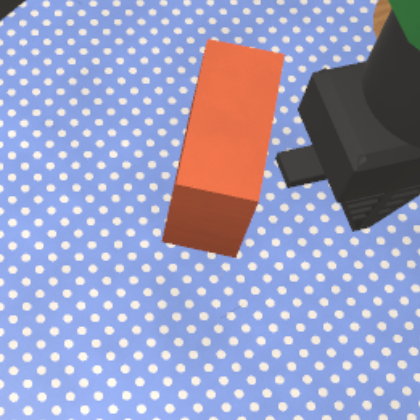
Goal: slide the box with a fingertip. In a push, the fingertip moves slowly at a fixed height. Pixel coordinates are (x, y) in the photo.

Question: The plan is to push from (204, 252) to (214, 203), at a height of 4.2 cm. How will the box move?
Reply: It slides along with almost no turn.
